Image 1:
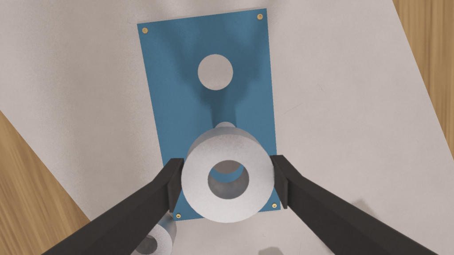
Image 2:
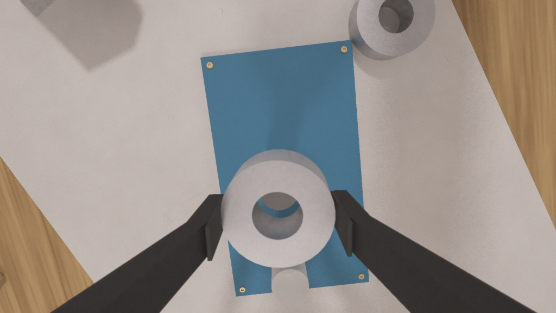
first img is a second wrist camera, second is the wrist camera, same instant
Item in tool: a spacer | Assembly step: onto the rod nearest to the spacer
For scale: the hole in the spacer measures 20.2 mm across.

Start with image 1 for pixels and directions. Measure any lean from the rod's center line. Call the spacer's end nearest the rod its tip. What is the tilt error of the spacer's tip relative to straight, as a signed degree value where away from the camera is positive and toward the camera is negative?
+3°
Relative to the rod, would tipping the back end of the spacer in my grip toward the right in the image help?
No
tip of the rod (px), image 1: x=225, y=158
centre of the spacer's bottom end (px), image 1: x=225, y=165
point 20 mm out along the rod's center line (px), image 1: x=226, y=172
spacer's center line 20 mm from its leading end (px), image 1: x=228, y=179
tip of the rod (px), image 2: x=279, y=191
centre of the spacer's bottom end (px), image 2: x=279, y=197
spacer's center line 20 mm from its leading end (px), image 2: x=277, y=215
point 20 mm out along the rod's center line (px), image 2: x=279, y=203
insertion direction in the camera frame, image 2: [-0.01, -0.17, 0.99]
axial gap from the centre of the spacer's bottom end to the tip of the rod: 10.6 mm
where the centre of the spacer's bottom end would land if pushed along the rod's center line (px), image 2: x=279, y=191
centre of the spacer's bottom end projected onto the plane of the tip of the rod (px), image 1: x=225, y=158
